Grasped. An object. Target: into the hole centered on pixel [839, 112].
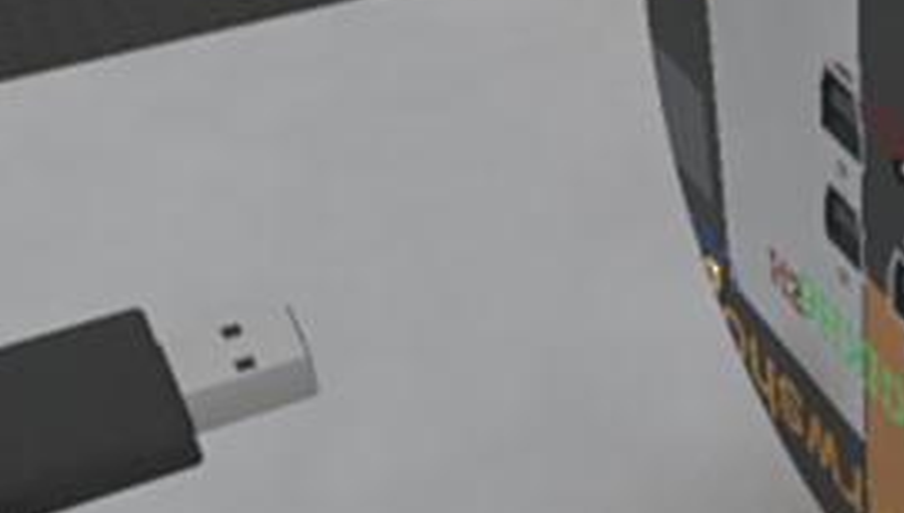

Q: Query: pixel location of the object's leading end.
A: (302, 344)

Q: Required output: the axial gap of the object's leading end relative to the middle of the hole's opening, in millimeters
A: 56

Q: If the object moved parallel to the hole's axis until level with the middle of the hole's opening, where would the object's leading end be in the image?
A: (814, 183)

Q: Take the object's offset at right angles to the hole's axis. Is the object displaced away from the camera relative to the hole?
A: Yes

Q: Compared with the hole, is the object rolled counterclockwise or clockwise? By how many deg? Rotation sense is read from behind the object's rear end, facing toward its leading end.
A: 29 degrees clockwise

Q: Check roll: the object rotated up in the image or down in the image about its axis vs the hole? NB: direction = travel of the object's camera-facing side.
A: Down

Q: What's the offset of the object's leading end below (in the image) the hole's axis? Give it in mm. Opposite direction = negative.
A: 6

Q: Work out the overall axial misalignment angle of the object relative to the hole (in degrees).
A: 0
